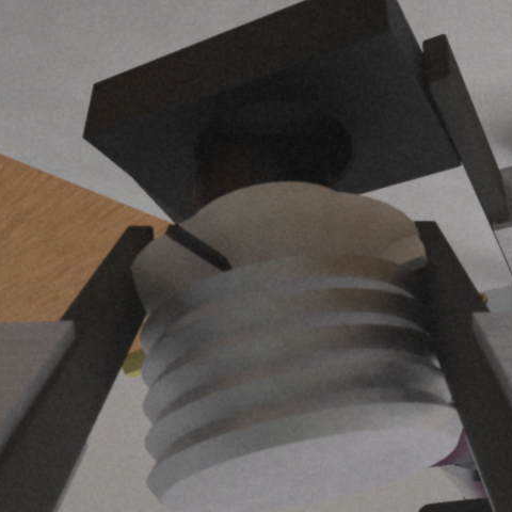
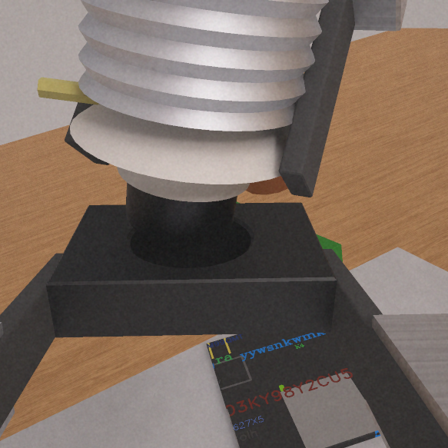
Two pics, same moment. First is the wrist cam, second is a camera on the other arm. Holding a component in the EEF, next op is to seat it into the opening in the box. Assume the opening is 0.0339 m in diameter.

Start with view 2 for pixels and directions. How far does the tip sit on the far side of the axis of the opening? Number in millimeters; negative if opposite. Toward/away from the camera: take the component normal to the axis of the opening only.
1.2
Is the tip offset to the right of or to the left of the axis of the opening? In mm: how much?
left, 3.0 mm
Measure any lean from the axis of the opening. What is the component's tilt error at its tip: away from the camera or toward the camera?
The tip is off by 5° away from the camera.
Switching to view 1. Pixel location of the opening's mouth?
[275, 155]
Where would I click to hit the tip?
[260, 174]
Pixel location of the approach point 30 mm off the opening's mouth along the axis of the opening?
[274, 277]
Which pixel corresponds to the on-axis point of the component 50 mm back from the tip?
[299, 401]
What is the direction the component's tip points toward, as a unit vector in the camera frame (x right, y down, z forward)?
[-0.18, -0.82, 0.54]
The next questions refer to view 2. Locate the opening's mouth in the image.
[190, 235]
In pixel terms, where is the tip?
[179, 218]
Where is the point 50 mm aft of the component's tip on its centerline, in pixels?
[200, 28]
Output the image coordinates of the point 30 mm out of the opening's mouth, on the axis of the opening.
[187, 130]
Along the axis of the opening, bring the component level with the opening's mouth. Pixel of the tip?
[180, 234]
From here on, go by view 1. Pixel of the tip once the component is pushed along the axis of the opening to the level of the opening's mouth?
[261, 156]
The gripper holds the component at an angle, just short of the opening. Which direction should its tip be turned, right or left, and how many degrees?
Right, 9 degrees
